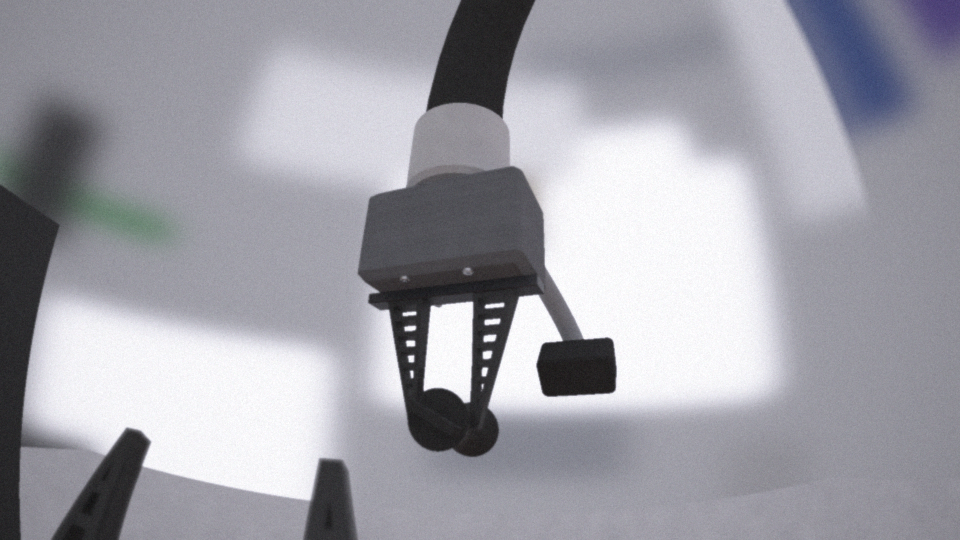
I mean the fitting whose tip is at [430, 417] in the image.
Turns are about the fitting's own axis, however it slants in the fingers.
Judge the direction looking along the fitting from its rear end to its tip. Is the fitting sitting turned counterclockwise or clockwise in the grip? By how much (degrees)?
Counterclockwise, 28°

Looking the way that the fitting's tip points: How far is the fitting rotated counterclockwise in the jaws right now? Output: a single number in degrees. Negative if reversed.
28

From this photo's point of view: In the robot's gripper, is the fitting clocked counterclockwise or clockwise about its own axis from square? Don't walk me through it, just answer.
Clockwise
